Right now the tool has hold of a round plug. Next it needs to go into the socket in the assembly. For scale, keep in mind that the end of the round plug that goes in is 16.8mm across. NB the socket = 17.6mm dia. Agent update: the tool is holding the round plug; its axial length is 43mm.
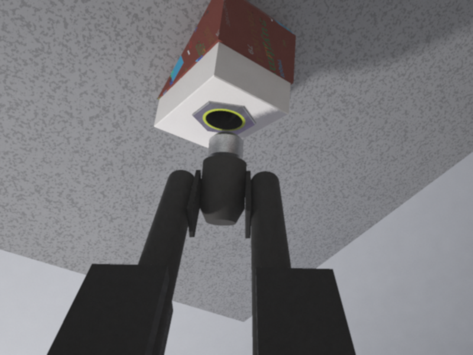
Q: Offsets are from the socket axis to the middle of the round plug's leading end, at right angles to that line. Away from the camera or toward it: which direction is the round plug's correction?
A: Toward the camera.
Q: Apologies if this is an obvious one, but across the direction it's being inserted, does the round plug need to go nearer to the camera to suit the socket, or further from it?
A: nearer
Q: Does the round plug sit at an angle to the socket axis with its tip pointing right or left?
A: left
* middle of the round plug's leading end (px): [226, 136]
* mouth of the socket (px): [224, 120]
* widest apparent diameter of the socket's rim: 37 px
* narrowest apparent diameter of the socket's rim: 19 px
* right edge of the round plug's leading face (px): [238, 137]
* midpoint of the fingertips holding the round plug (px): [223, 183]
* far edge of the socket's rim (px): [223, 129]
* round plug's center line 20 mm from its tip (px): [224, 175]
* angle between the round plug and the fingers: 40°
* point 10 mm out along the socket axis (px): [221, 139]
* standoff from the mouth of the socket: 3.7 mm
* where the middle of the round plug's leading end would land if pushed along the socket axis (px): [227, 130]
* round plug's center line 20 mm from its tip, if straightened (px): [222, 174]
